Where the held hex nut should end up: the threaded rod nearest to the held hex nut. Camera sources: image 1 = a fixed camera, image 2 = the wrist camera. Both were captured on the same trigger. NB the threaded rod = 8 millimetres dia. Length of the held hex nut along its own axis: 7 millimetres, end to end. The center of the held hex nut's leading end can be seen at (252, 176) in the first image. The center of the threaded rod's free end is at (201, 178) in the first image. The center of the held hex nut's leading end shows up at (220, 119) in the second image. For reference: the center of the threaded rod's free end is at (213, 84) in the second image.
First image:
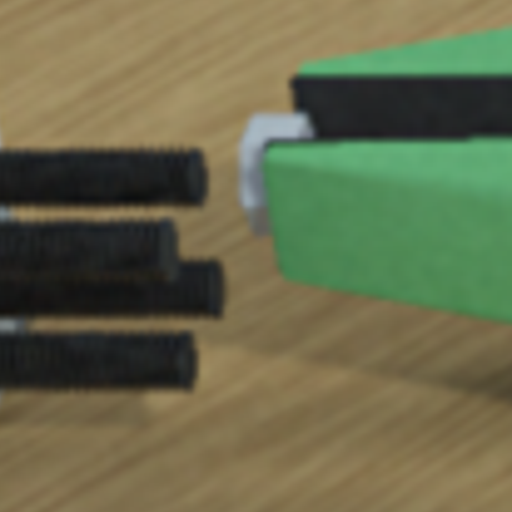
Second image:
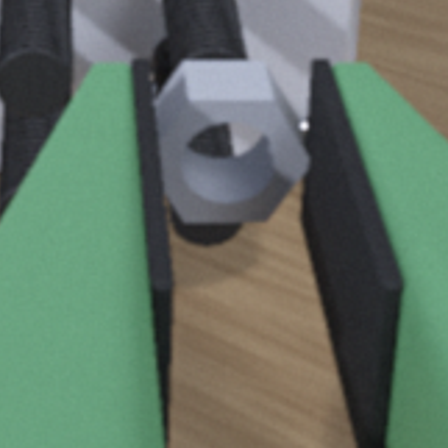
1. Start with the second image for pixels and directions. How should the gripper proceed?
It's lined up and straight, so push it straight on.
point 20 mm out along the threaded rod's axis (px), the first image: (361, 177)
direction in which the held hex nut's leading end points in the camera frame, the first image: [-0.99, -0.02, 0.12]
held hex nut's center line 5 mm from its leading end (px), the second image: (226, 151)
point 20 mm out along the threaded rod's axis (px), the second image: (237, 211)
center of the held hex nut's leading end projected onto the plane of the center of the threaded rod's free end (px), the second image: (214, 82)
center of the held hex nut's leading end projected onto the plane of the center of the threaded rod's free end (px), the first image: (201, 176)
